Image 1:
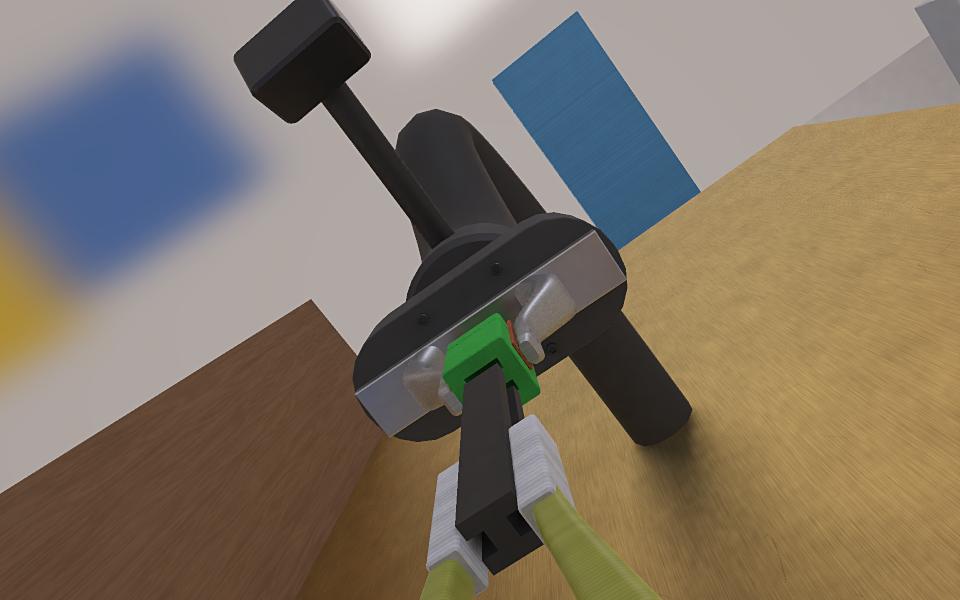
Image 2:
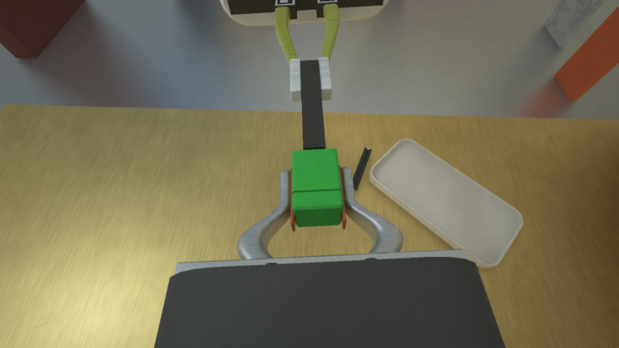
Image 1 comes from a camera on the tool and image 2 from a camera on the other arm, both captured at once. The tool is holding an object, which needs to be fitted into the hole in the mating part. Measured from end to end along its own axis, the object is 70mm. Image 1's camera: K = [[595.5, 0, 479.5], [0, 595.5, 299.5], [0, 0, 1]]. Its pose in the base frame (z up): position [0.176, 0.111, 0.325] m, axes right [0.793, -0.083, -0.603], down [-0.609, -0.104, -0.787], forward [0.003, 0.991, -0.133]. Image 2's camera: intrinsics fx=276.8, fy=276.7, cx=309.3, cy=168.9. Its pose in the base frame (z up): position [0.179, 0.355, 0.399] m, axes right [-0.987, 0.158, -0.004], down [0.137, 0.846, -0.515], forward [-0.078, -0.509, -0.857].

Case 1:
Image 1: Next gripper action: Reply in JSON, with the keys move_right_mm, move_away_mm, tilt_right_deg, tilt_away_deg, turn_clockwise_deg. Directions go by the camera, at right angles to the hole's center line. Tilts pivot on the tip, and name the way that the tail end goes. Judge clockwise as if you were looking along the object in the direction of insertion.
{"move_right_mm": 0.0, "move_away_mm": 0.1, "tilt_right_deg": 0, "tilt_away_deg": 0, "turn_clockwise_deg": 0}
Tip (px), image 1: (491, 389)
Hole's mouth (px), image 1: (491, 384)
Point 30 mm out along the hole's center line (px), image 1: (494, 426)
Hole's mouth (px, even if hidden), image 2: (315, 161)
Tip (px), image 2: (314, 153)
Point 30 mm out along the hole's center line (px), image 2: (312, 118)
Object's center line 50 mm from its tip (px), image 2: (310, 88)
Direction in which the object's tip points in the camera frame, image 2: [0.04, 0.84, -0.54]
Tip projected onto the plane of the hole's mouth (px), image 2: (315, 161)
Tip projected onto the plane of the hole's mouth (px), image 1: (491, 384)
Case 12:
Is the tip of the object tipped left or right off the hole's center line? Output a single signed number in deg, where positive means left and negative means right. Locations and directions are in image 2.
0
